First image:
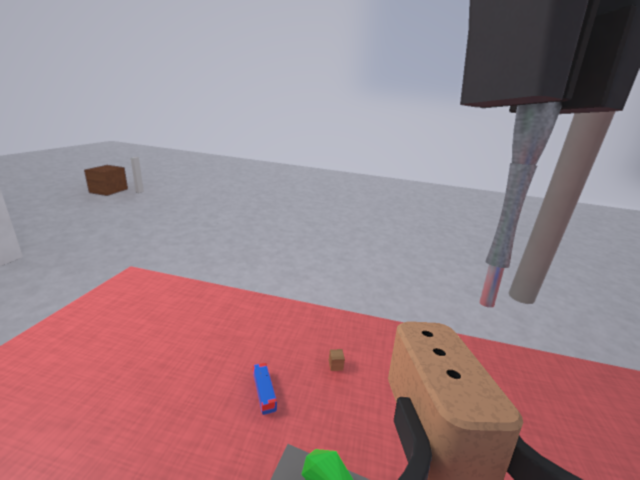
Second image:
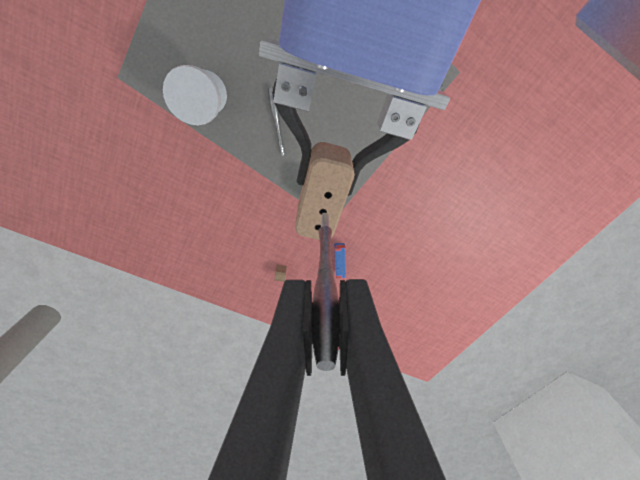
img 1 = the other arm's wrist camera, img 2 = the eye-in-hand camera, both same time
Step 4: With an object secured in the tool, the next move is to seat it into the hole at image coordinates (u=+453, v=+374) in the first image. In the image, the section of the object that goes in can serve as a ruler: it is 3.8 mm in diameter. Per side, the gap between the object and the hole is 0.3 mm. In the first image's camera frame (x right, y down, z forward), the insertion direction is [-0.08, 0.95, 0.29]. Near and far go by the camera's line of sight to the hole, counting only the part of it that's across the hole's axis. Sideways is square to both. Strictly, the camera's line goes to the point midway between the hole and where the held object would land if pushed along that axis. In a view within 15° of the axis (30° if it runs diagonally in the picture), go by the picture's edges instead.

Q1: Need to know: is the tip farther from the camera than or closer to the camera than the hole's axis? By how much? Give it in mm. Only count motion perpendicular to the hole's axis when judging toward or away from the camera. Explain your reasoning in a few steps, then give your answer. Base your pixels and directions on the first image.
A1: The first image: tip at (486, 304), hole at (453, 374)
The second image: tip at (325, 216), hole at (328, 195)
Let g be the gap along the axis, d the offset away from the first image's camera, and s the offset to the right in the first image
s ≈ 3.8 mm
In the first image it looks 20.8 mm out along the axis: 0.83 g + 0.56 d - 0.01 s = 20.8
In the second image it looks -1.6 mm across the axis (right is positive): -0.77 d - 0.64 s = -1.6
Solving: g = 25.8 mm, d = -1.1 mm
Final answer: 1.1 mm closer
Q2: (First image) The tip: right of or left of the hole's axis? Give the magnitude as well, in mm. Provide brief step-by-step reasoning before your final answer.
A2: Tip at (486, 304), hole at (453, 374)
Gap along the axis ≈ 25.9 mm
Pushed straight in, it lands at (466, 381)
Its miss has a component of 14.1 px right
Scale that way ≈ 3.74 px/mm
Offset = 14.1 / 3.74 = 3.8 mm
Final answer: 3.8 mm right
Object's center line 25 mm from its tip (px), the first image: (509, 216)
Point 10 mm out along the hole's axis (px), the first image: (460, 346)
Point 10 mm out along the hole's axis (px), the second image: (328, 204)
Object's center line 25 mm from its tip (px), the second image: (325, 250)
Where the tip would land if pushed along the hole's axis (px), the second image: (325, 189)
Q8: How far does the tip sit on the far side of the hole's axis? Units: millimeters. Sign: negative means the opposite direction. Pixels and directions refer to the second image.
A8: -3.6
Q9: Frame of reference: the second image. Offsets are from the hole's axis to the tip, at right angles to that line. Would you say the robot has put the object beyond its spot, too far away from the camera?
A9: No
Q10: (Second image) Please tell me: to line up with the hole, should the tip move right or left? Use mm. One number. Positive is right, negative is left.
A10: +1.6
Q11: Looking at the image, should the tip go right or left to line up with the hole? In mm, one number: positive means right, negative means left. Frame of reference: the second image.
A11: +1.6
